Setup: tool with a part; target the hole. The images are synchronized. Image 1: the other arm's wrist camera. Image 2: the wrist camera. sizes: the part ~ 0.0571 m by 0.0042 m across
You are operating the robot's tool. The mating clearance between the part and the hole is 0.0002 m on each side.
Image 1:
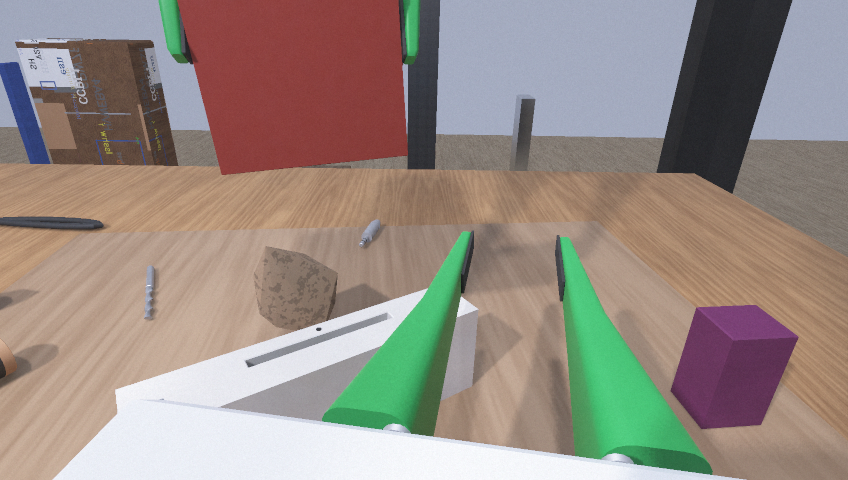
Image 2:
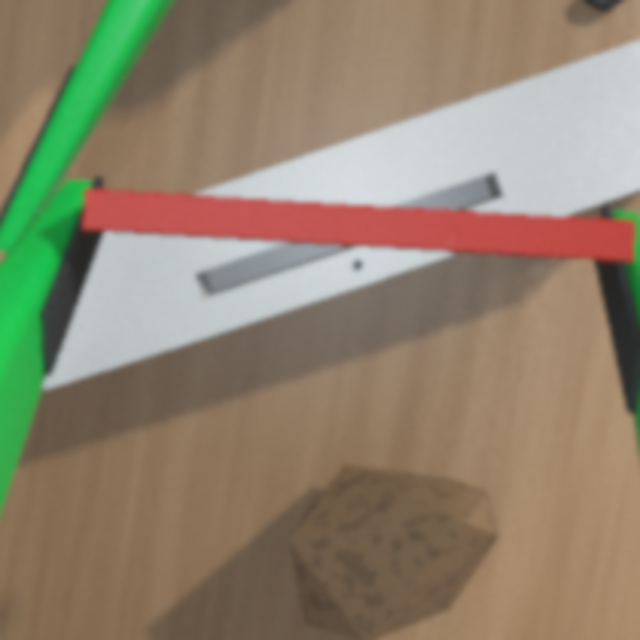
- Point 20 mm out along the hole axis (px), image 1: (320, 291)
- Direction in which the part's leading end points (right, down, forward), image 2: [0.11, 0.02, 0.99]
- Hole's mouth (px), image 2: (348, 236)

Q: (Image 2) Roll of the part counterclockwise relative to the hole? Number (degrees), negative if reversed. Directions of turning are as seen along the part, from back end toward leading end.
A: -22

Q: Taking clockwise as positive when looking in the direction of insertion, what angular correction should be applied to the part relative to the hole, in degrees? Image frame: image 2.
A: -22°
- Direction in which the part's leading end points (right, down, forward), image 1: [0.05, 0.89, 0.46]
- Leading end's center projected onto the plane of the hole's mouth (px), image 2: (335, 223)

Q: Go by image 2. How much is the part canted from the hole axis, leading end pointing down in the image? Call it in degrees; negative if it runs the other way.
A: +1

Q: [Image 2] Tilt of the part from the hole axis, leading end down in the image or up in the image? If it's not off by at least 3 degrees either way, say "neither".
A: neither
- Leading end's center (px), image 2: (330, 229)
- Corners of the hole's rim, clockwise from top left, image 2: (194, 275), (494, 172), (502, 196), (202, 298)
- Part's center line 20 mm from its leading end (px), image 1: (307, 98)

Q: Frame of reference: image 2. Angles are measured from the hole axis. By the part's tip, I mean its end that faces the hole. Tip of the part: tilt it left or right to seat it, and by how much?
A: Right by 4°
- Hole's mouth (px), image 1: (324, 336)
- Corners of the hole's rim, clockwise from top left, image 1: (244, 359), (387, 311), (393, 317), (248, 367)
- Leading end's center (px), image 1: (317, 163)
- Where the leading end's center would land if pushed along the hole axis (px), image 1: (330, 339)

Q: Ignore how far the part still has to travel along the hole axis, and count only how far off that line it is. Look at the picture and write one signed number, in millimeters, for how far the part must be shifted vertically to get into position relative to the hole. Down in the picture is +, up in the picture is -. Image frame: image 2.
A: +2.3 mm
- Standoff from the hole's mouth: 67.8 mm
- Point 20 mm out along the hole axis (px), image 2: (348, 238)

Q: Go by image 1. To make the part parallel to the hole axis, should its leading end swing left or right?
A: Left

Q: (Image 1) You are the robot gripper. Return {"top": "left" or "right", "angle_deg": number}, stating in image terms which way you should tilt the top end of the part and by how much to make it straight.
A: {"top": "right", "angle_deg": 4}
